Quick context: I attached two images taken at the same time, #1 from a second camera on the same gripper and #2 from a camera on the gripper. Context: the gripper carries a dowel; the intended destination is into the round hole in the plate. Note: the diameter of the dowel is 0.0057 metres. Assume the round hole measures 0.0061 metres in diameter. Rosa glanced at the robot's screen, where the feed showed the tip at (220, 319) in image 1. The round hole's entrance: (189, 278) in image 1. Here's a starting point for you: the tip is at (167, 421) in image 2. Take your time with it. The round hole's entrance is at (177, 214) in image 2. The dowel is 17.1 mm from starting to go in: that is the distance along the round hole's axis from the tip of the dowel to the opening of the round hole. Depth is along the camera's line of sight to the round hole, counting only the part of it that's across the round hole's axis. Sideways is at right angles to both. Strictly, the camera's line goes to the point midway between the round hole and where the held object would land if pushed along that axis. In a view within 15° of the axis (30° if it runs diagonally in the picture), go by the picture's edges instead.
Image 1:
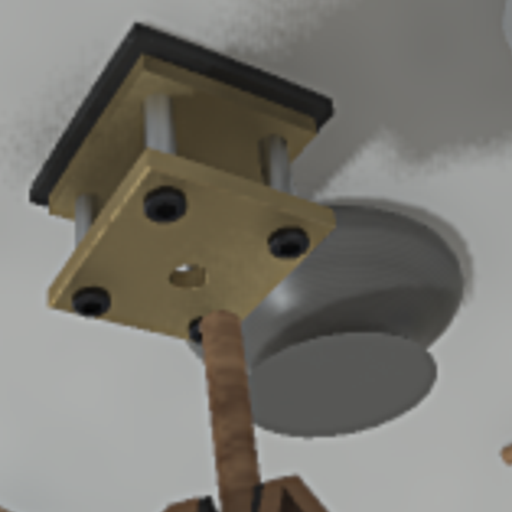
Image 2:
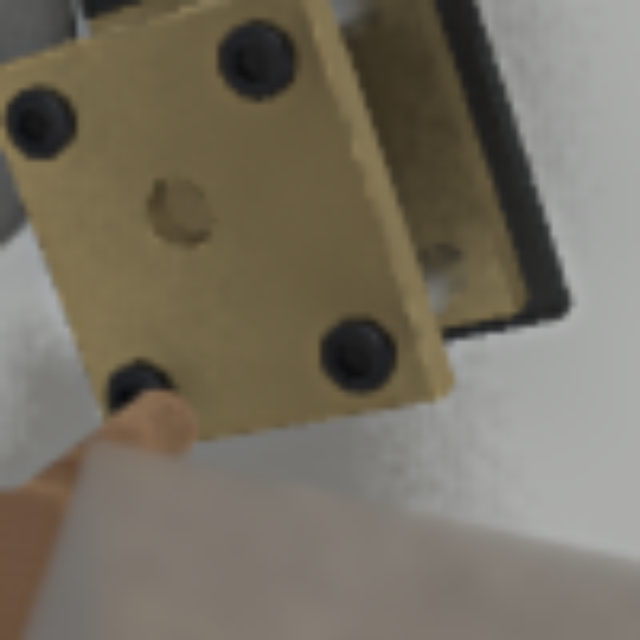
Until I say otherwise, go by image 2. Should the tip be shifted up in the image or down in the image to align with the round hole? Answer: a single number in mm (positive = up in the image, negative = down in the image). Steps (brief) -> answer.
Tip at (167, 421), round hole at (177, 214)
Gap along the axis ≈ 17.1 mm
Pushed straight in, it lands at (258, 341)
Its miss has a component of 150.4 px down in the image
Scale that way ≈ 11.87 px/mm
Offset = 150.4 / 11.87 = 12.7 mm
=> 12.7
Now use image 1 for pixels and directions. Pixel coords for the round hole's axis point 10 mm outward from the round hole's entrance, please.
(194, 329)
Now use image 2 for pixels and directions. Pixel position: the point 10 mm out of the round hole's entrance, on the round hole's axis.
(122, 252)
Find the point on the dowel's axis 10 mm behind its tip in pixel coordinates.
(104, 471)
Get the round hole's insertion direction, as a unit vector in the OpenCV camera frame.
[0.48, -0.37, 0.79]
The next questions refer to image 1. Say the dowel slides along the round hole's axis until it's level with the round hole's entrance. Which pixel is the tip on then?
(209, 227)
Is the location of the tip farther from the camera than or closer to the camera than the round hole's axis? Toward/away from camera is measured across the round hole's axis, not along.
closer
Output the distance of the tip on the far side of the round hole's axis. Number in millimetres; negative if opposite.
-12.1
